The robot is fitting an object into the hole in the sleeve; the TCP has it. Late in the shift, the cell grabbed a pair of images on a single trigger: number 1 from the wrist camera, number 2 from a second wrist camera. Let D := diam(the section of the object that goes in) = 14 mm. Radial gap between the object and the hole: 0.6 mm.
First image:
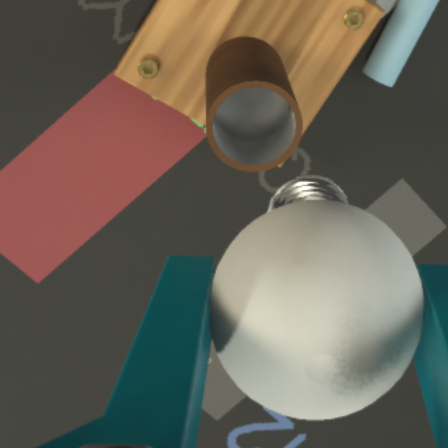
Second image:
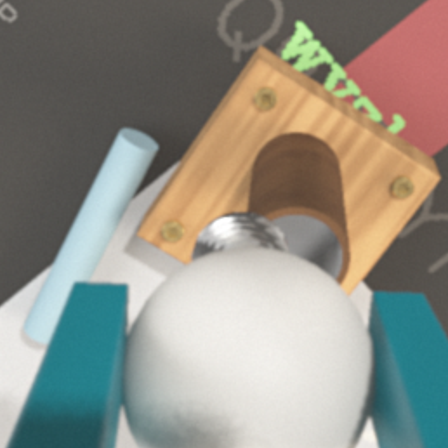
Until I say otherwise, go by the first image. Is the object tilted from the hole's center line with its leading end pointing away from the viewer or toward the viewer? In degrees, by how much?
Away, 1 degree
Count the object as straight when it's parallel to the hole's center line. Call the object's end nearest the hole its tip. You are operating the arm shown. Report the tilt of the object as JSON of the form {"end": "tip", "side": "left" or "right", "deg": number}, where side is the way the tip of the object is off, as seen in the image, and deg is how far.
{"end": "tip", "side": "right", "deg": 5}
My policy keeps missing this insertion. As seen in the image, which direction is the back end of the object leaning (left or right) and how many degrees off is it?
Left, 5 degrees
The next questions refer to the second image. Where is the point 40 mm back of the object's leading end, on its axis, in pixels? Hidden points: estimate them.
(252, 422)
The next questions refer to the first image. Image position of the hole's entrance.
(254, 127)
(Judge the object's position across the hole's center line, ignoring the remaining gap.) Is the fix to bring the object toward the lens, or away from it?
Toward the lens, 10.7 mm.
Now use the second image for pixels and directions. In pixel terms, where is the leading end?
(240, 254)
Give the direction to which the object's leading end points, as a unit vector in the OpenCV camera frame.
[-0.10, -0.30, 0.95]
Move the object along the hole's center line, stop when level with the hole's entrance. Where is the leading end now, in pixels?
(246, 204)
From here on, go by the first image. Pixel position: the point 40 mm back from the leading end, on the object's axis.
(320, 344)
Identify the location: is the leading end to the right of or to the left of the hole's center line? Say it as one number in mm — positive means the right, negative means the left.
5.9
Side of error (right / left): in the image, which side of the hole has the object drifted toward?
Right
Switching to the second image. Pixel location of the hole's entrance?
(295, 257)
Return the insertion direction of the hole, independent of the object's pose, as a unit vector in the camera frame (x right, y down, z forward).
[-0.01, -0.30, 0.95]
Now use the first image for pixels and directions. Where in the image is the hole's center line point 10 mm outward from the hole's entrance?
(258, 145)
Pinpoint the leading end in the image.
(309, 210)
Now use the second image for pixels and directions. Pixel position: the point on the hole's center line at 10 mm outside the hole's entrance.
(295, 286)
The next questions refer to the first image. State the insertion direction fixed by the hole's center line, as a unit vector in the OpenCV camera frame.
[-0.18, -0.30, 0.94]
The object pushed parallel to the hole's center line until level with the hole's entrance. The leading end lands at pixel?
(298, 171)
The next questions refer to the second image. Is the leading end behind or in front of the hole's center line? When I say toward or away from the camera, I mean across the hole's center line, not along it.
In front
